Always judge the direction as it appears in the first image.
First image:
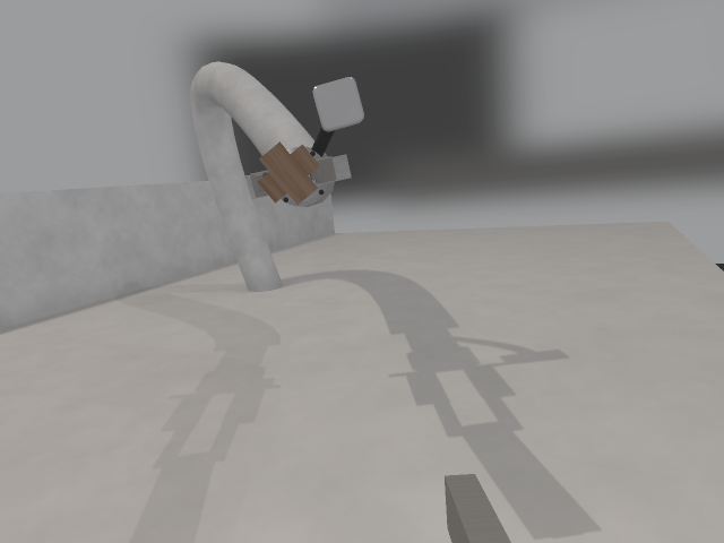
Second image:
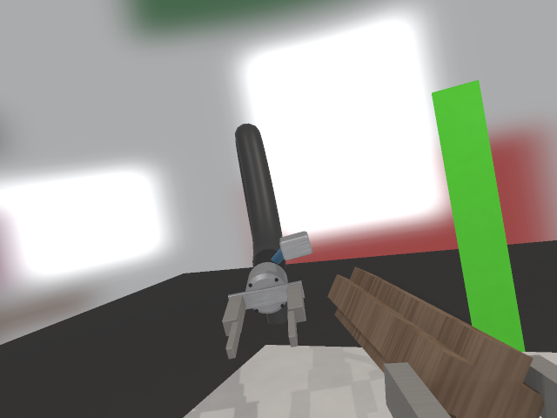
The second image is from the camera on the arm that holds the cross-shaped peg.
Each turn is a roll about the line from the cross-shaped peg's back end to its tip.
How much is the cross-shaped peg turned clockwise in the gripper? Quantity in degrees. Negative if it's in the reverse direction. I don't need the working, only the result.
-27.1
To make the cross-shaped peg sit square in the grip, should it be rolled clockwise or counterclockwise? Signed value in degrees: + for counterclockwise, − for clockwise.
-27.1
